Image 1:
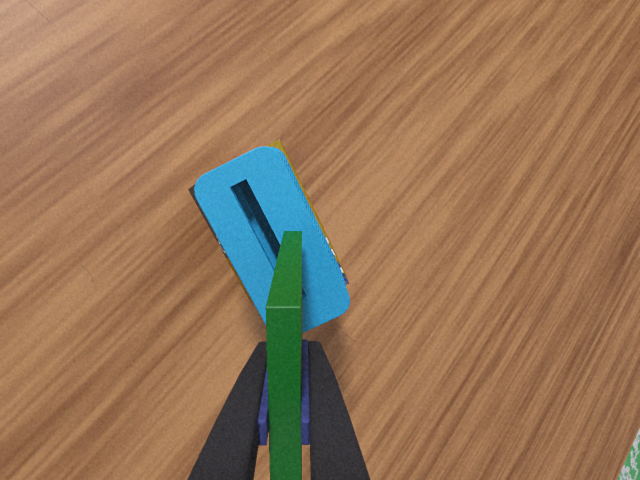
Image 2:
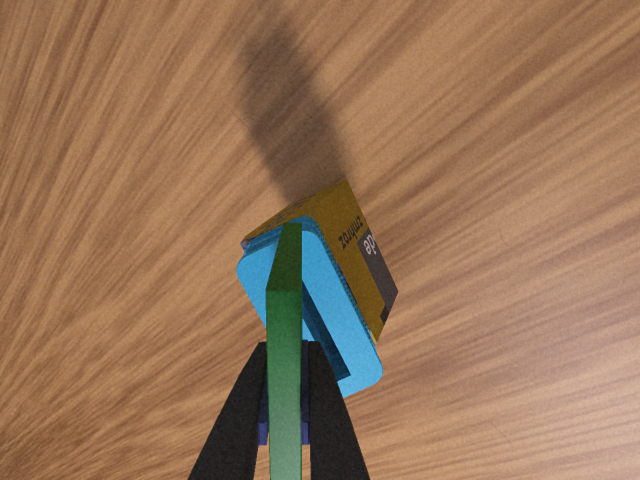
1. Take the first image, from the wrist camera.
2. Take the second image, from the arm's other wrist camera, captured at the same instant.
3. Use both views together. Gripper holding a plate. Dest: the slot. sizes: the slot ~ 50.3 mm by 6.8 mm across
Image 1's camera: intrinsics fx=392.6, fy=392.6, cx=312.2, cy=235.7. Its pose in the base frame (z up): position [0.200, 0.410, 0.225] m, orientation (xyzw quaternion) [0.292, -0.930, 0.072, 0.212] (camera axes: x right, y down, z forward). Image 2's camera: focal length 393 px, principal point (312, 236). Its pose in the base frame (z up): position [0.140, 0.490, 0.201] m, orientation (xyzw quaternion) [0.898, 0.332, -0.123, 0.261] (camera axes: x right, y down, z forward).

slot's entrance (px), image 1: (269, 243)
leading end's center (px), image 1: (293, 297)
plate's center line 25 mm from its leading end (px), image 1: (291, 326)
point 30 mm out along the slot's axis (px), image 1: (261, 266)
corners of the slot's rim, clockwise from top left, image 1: (229, 187), (246, 178), (306, 296), (291, 303)
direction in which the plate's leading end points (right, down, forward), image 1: [-0.02, -0.21, 0.98]
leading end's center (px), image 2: (293, 289)
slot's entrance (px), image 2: (317, 327)
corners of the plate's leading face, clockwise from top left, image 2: (283, 222), (302, 222), (302, 351), (285, 351)
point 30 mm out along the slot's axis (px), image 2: (320, 368)
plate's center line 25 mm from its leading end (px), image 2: (291, 317)
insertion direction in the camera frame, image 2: [-0.02, -0.21, 0.98]
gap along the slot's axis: 7.2 mm
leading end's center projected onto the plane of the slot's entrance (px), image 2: (293, 282)
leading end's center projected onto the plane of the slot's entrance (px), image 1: (293, 290)
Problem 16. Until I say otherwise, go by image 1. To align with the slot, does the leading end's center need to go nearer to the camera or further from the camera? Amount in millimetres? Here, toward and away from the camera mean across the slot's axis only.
16.7 mm nearer
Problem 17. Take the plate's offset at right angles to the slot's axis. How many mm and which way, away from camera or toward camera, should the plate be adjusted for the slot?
16.7 mm toward the camera.
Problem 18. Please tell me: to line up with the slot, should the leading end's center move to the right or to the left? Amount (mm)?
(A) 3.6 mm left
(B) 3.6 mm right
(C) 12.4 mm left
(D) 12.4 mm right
C
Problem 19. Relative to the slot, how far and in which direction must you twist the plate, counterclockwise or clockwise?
Twist it 26° counterclockwise.
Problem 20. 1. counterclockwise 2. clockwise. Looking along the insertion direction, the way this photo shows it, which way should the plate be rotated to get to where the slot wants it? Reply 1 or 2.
1
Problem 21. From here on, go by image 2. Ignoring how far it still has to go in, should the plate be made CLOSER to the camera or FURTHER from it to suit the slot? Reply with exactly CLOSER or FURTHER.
FURTHER
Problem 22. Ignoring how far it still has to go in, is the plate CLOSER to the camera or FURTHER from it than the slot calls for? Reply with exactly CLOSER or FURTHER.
CLOSER
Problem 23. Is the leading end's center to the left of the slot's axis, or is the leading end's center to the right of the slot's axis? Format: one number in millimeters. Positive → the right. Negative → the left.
-8.8
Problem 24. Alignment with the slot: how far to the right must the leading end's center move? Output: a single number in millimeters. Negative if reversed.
8.8
